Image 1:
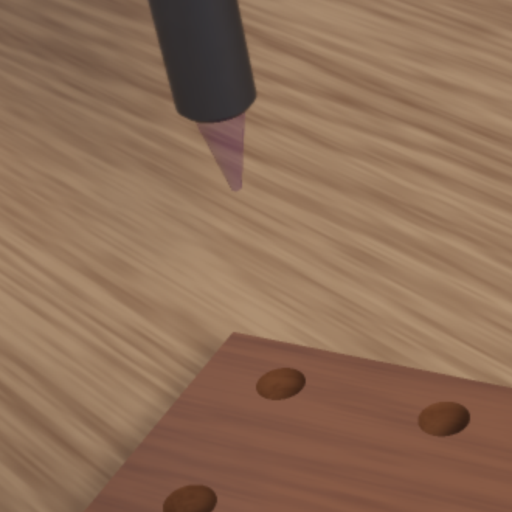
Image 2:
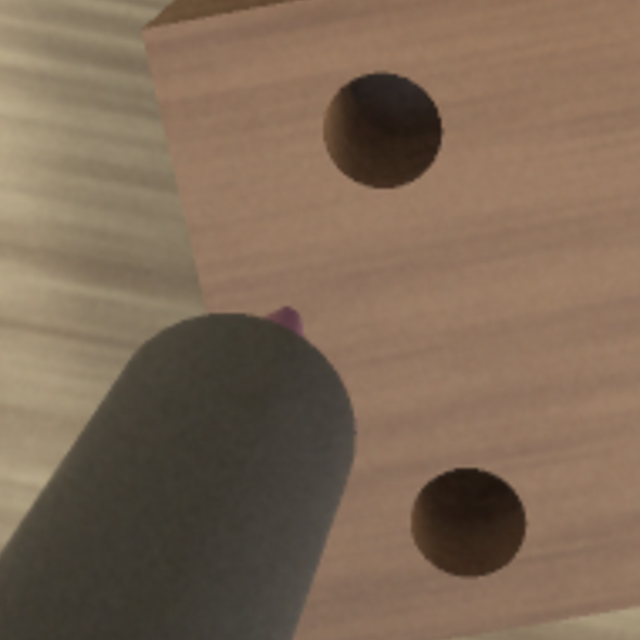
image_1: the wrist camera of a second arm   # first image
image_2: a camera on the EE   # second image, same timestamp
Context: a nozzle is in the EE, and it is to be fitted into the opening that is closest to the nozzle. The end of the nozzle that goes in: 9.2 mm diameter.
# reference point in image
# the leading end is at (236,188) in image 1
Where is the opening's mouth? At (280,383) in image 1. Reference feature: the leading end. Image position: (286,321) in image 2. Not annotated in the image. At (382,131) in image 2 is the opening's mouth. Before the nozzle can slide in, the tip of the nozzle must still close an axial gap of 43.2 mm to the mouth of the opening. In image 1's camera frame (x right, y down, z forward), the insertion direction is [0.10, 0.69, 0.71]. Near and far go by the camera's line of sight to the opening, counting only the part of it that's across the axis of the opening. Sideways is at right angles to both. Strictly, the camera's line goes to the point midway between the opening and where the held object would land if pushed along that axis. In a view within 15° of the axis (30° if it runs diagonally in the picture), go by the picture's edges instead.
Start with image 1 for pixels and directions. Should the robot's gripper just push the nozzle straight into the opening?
Yes. It's lined up and straight, so guide it straight in.
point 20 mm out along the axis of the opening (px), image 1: (261,299)
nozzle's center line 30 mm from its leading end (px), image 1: (196,16)
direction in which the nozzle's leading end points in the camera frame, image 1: [0.10, 0.70, 0.71]
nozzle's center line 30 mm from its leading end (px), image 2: (169,556)
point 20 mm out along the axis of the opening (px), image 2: (345,206)
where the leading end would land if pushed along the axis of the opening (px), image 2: (381,128)
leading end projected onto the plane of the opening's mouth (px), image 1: (281,383)
